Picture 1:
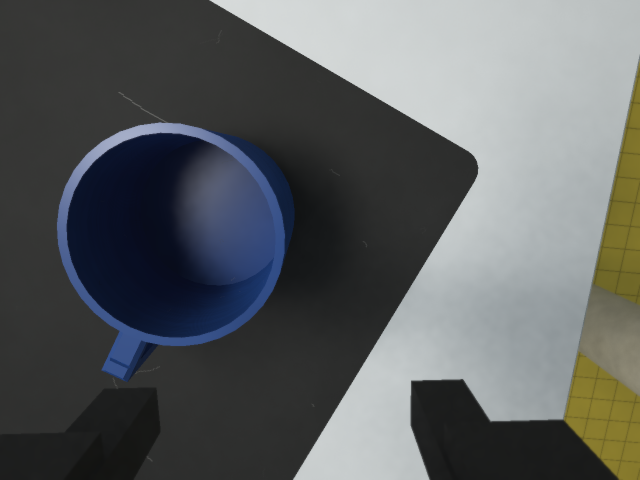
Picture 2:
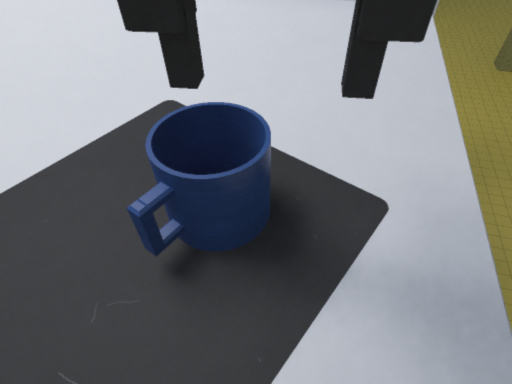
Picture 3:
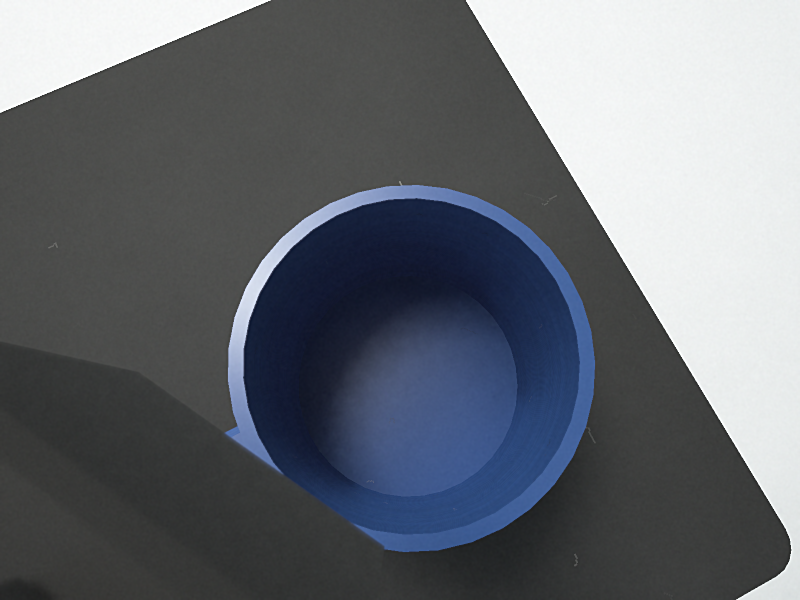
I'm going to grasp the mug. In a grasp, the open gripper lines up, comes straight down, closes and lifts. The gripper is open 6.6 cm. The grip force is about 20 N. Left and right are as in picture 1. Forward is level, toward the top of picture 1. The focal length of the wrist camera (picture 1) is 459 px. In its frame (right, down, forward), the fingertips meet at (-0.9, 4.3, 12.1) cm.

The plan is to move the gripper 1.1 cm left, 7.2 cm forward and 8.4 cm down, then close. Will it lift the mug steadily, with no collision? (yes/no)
no

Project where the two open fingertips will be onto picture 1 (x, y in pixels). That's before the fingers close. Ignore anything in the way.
(190, 138) and (349, 134)

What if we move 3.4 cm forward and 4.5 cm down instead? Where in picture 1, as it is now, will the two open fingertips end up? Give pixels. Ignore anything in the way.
(196, 248) and (387, 243)

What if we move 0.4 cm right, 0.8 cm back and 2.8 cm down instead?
(201, 384) and (403, 379)

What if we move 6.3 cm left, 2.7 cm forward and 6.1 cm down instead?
(43, 257) and (216, 253)

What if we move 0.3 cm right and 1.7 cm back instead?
(176, 465) and (420, 459)
